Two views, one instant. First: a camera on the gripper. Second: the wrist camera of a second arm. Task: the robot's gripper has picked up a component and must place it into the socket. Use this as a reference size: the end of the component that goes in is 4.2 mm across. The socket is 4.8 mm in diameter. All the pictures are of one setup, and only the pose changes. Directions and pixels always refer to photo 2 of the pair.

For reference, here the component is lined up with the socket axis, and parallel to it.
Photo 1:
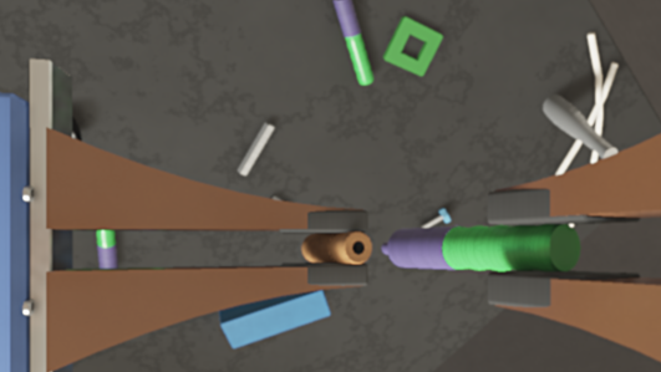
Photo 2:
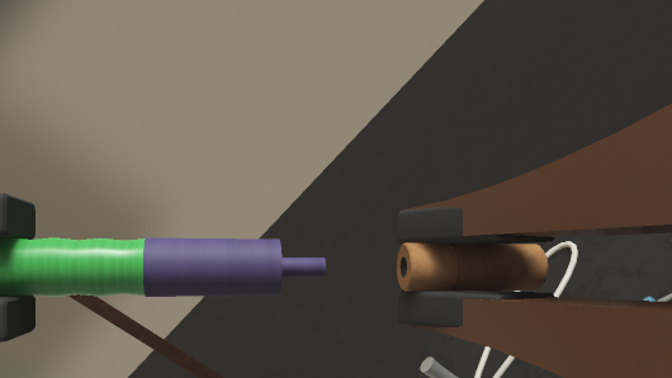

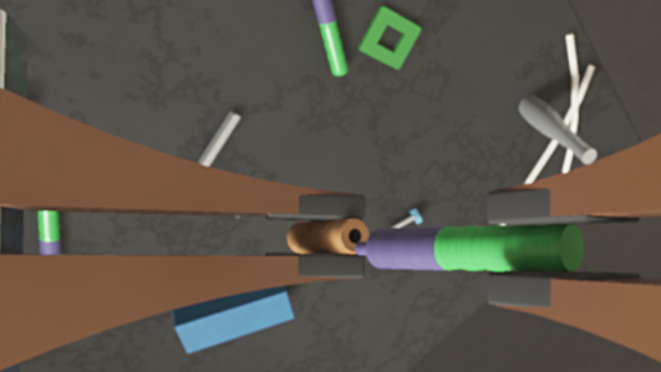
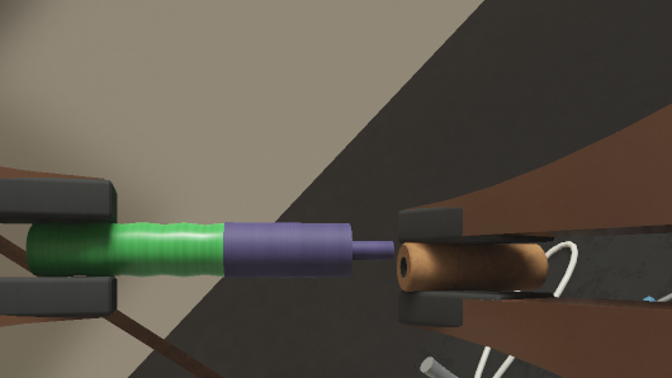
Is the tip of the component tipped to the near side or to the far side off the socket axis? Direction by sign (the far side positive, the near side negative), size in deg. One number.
-5.6
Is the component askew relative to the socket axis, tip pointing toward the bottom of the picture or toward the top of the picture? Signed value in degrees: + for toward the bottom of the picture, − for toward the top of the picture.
-0.2
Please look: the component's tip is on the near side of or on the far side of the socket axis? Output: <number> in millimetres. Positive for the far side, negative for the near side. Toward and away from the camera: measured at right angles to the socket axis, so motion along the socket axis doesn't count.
0.2

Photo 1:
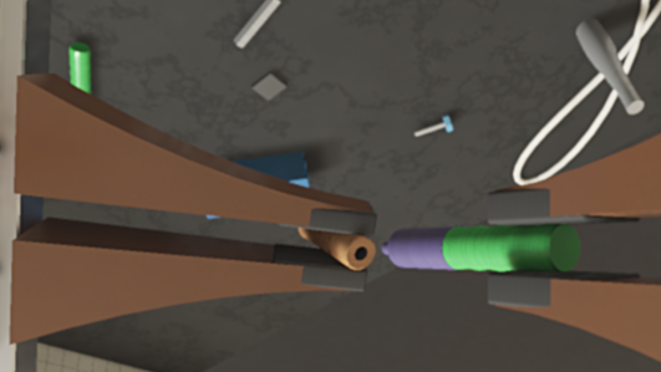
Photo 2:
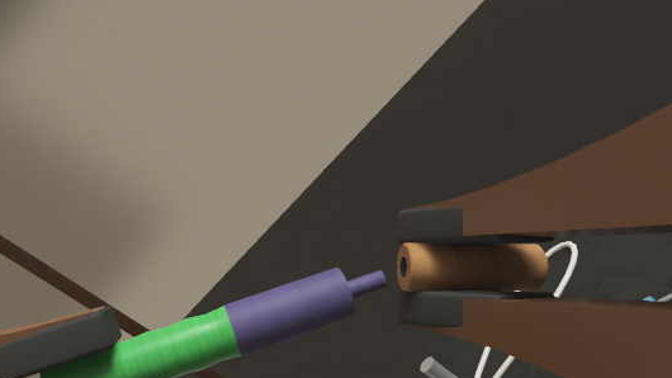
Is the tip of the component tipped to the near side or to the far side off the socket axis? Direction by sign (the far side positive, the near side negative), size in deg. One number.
2.0
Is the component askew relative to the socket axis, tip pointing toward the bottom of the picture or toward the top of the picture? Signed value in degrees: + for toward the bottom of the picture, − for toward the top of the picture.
-18.0
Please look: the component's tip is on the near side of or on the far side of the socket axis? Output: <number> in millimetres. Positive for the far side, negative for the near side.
7.6
